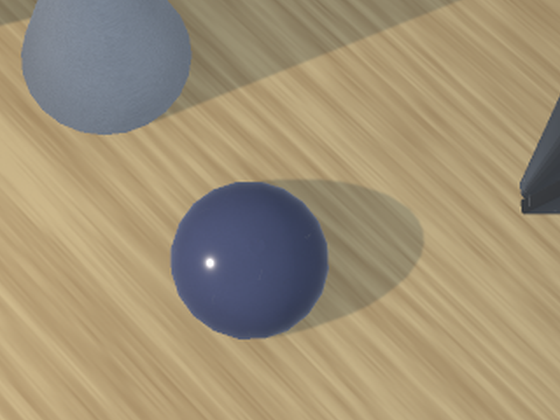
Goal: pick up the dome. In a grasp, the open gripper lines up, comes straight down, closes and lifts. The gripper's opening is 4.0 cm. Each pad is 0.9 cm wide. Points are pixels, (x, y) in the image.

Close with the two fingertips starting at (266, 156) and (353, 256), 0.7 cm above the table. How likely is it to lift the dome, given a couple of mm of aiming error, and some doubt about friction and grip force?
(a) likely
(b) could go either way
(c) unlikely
c
